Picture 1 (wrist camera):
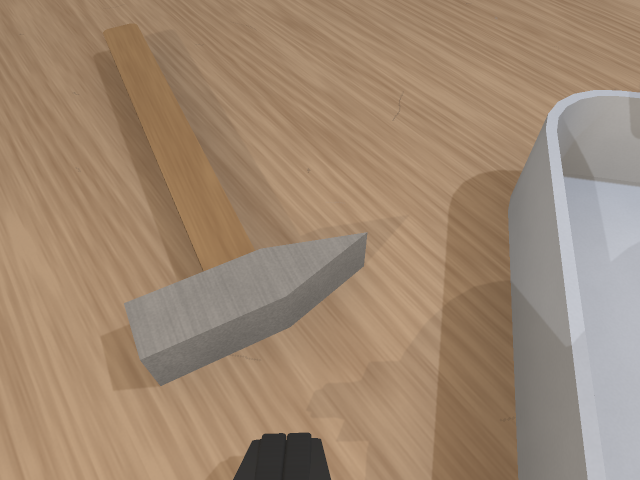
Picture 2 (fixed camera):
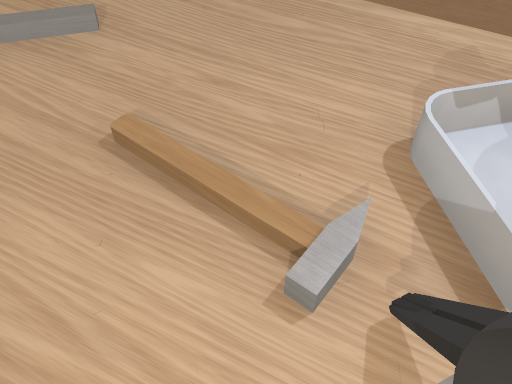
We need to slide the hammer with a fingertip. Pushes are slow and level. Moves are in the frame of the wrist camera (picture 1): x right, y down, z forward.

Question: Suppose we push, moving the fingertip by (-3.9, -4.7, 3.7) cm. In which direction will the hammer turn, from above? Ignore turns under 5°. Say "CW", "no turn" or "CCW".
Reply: CW

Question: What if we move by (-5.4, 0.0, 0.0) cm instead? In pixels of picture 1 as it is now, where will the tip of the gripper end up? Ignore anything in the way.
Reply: (84, 444)

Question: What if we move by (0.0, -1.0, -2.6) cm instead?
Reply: (278, 450)
